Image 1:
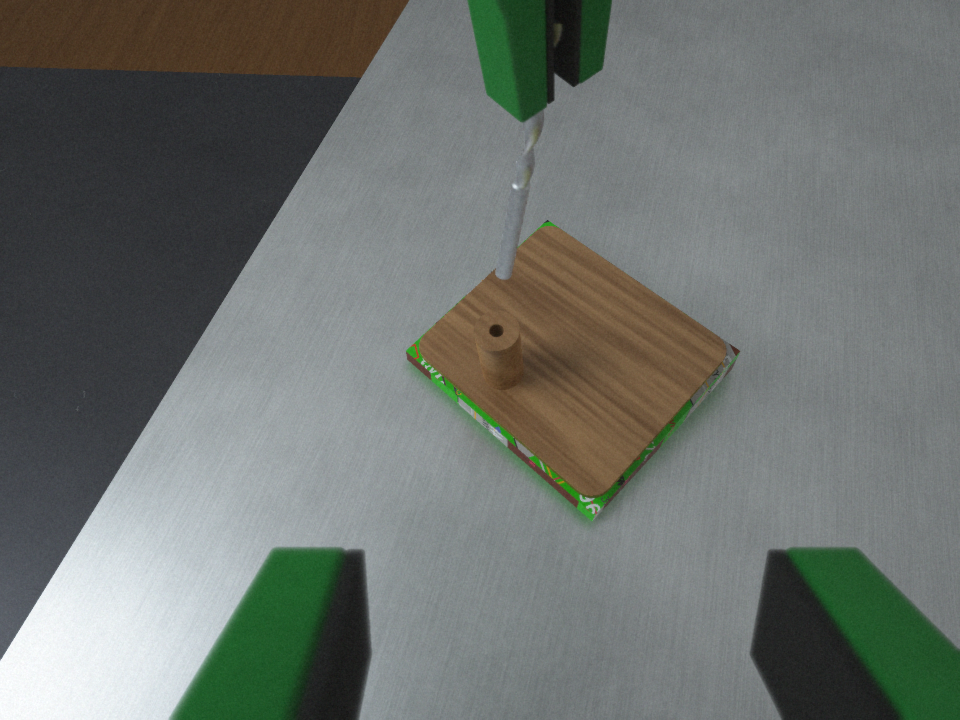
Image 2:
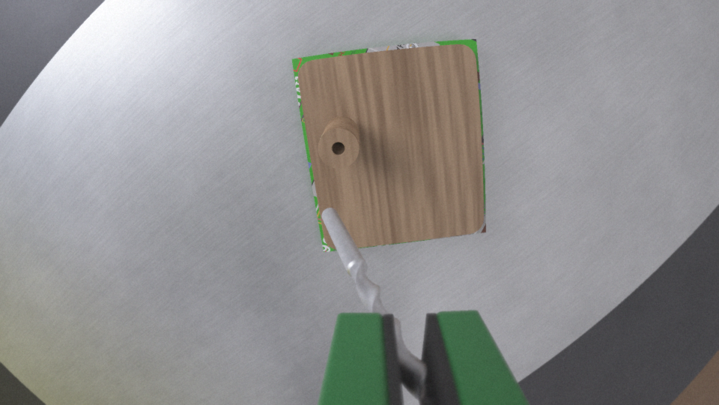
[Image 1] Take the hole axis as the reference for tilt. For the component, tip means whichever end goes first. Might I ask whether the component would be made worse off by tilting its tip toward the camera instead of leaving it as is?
Yes
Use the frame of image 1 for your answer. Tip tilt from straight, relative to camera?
8° toward the camera.
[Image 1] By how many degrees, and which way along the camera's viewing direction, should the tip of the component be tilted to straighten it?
8° away from the camera
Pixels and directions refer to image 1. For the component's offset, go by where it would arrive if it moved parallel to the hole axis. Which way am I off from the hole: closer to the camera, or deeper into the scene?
Closer to the camera.
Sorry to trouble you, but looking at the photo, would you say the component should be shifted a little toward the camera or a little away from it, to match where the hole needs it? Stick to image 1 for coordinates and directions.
away
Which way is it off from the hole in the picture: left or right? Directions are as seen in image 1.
Right
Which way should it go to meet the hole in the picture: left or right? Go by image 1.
Left
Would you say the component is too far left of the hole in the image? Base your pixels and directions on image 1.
No
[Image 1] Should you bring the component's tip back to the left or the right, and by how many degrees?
The right, 13°
